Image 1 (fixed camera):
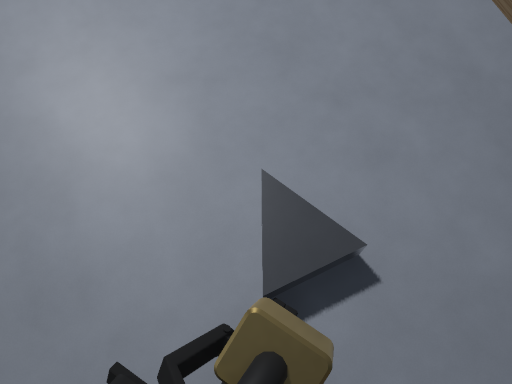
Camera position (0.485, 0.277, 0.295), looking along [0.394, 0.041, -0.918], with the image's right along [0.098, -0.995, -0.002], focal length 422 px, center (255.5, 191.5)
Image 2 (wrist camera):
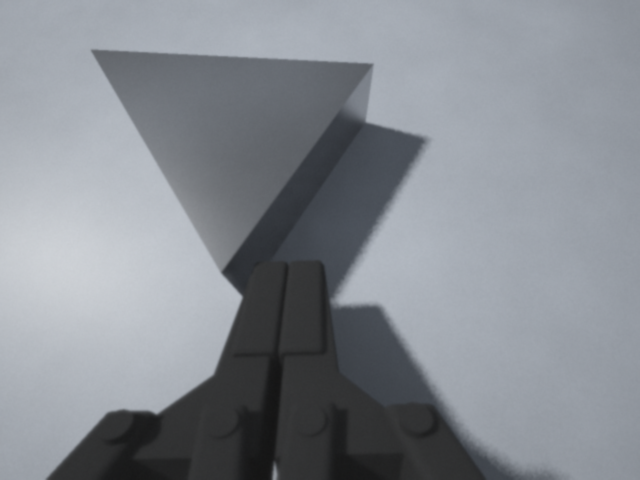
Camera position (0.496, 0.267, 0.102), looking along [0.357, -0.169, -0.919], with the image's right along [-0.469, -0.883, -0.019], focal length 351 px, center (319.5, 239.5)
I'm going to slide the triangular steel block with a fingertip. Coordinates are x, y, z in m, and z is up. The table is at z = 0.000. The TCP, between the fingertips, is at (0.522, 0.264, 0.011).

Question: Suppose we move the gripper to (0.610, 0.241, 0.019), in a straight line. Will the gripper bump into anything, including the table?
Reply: Yes.
